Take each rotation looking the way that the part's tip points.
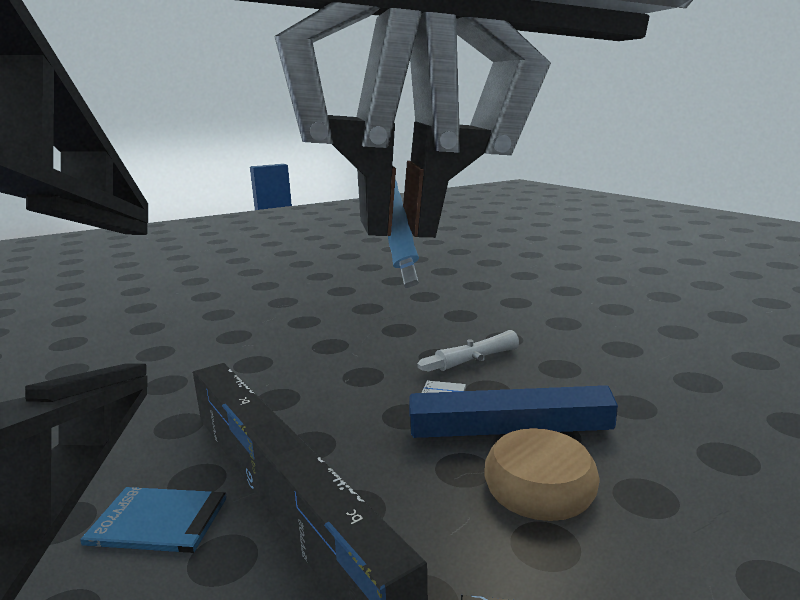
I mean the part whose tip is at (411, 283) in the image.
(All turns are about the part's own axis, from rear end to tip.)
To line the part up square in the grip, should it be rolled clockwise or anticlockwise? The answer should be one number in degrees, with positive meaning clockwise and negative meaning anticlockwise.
-26
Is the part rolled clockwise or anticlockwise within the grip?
clockwise
